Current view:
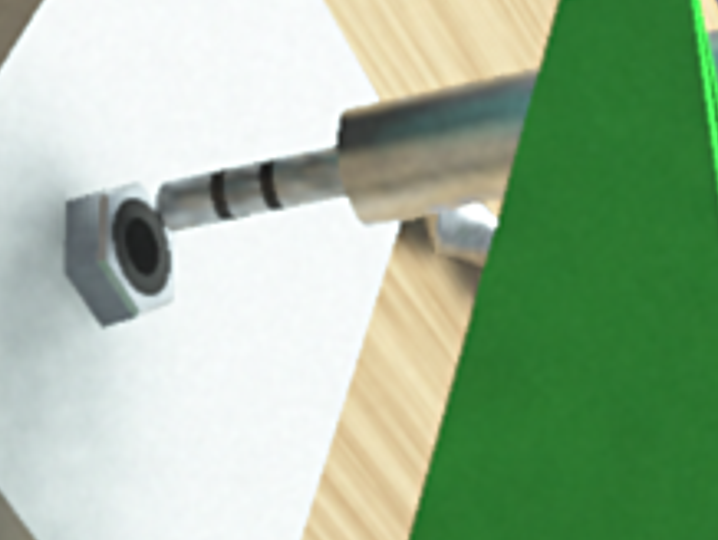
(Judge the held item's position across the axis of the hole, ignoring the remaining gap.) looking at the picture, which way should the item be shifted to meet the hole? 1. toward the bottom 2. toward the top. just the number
1
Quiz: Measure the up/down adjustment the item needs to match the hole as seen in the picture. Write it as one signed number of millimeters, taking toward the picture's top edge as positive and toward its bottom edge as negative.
-2.1 mm
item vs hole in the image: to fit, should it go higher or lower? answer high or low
low
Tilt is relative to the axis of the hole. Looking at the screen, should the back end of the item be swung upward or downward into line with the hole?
upward
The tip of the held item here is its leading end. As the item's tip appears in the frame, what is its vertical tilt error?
Tip tilted up
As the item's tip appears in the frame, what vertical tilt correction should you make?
Tip tilted down
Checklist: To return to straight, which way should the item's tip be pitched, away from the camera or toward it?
The tip should be pitched 8° away from the camera.
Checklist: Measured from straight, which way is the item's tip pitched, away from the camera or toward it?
The tip is pitched 8° toward the camera.
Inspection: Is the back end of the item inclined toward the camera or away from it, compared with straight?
The back end is inclined 8° away from the camera.
